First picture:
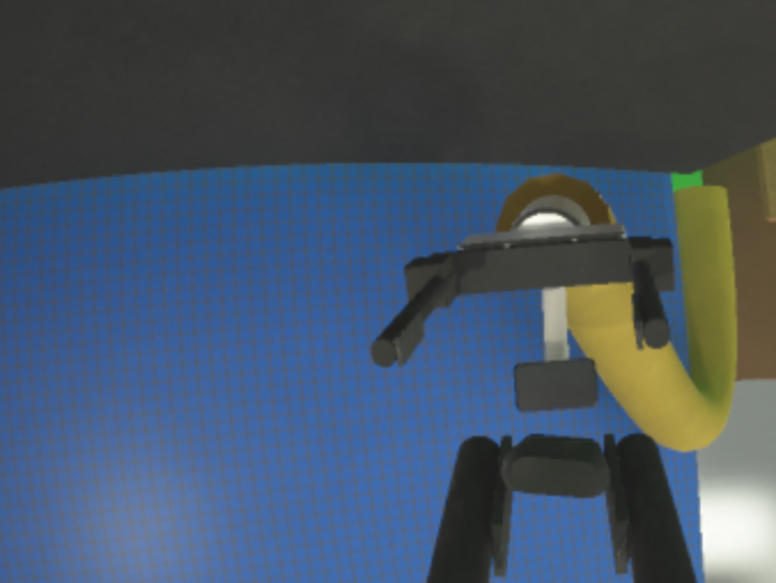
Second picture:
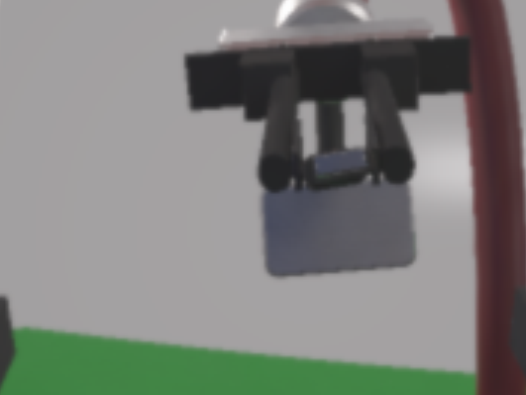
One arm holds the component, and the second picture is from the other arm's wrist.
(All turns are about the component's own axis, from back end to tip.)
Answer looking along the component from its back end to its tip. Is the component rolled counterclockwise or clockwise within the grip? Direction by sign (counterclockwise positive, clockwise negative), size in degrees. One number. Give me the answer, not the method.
-6
